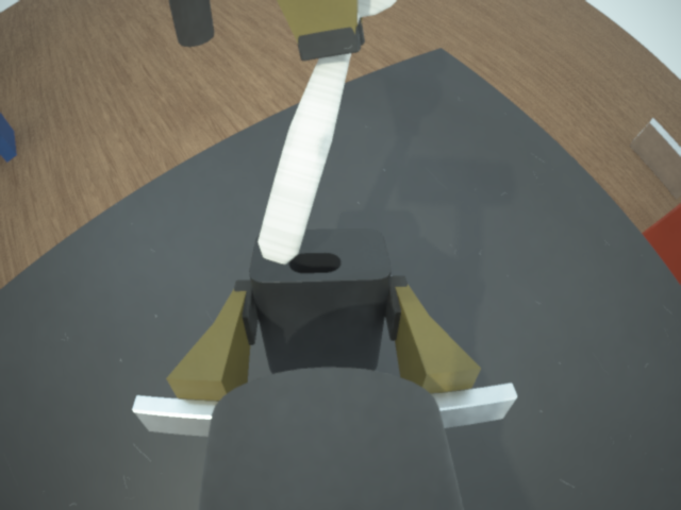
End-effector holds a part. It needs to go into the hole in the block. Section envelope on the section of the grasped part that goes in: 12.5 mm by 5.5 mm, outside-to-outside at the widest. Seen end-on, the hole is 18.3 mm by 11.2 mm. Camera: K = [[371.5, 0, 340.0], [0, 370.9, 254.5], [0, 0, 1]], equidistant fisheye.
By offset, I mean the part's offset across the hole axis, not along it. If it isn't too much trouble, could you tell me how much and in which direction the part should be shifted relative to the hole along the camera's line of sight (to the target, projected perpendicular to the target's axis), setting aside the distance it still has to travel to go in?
12.2 mm away from the camera
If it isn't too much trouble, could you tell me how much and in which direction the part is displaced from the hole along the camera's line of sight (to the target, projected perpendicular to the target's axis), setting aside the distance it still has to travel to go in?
12.2 mm toward the camera
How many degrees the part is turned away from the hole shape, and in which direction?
10° clockwise
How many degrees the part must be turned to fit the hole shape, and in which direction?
10° counterclockwise
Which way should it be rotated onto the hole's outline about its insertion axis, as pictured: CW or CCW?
CCW
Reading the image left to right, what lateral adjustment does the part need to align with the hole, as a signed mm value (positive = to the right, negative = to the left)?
+12.8 mm
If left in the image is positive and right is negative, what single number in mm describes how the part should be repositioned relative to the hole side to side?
-12.8 mm
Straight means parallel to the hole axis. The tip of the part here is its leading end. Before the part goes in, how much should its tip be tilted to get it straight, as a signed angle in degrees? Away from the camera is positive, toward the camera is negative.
+20°
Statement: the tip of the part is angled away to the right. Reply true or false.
false
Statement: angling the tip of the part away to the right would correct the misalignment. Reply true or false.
true
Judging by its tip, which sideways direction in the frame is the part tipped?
Left
